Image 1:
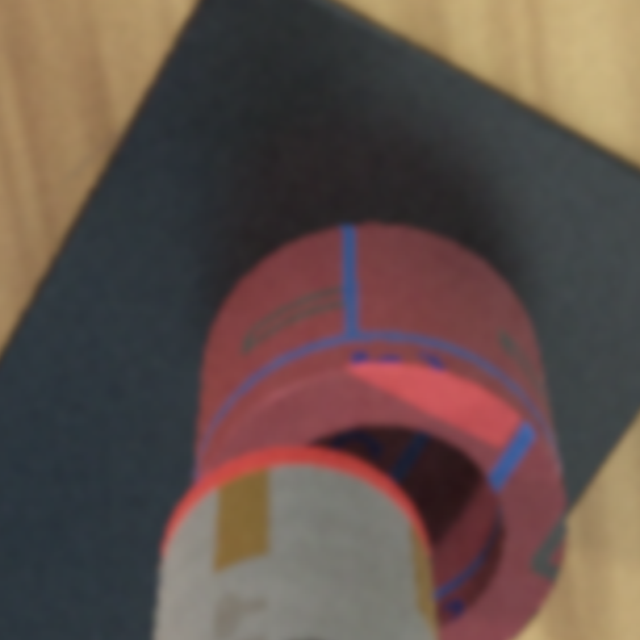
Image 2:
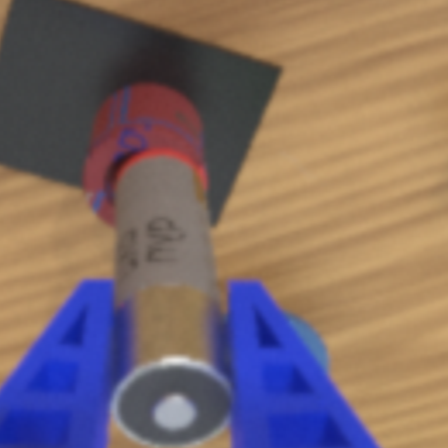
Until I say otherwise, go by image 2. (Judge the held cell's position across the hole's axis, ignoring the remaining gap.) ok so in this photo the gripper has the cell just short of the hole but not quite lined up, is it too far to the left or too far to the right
too far to the right
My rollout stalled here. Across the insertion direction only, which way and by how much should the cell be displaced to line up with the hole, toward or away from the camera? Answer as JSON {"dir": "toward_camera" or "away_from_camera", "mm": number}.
{"dir": "away_from_camera", "mm": 7}
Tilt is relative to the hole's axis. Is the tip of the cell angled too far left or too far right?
Too far left
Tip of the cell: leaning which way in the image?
Left
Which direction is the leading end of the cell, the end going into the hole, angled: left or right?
left
